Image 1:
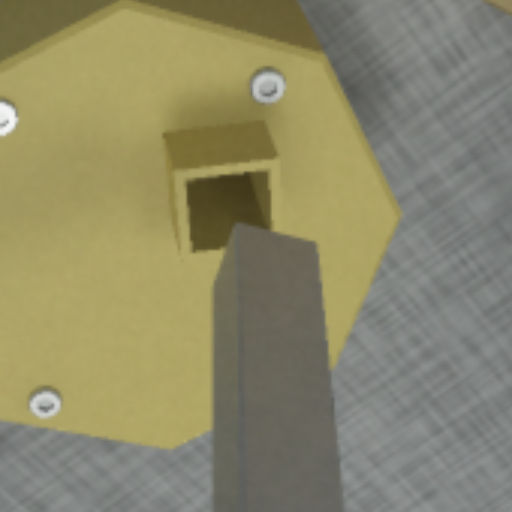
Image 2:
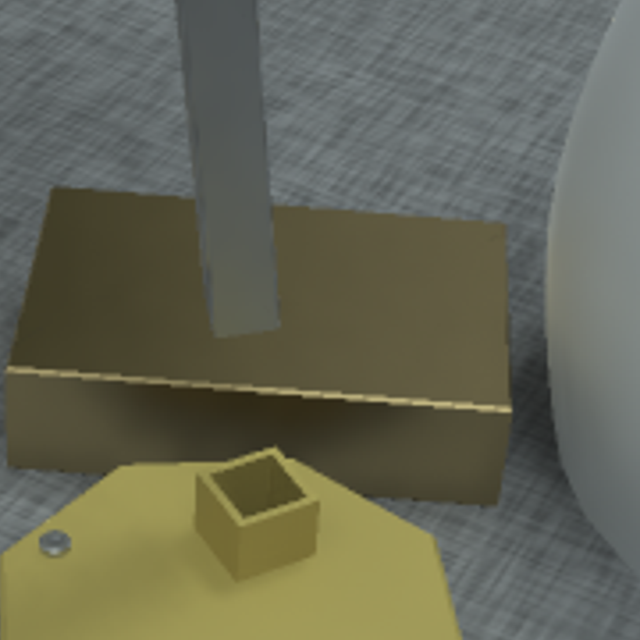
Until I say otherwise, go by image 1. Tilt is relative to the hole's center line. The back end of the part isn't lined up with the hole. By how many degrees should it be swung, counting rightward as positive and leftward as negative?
+9°

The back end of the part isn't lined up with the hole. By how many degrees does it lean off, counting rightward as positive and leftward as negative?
-9°

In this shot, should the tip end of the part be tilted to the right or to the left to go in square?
It should be tilted to the left.

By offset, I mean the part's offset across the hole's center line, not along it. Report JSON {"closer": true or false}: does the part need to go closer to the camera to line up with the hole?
{"closer": false}

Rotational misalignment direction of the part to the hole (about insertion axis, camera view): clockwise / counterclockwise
clockwise
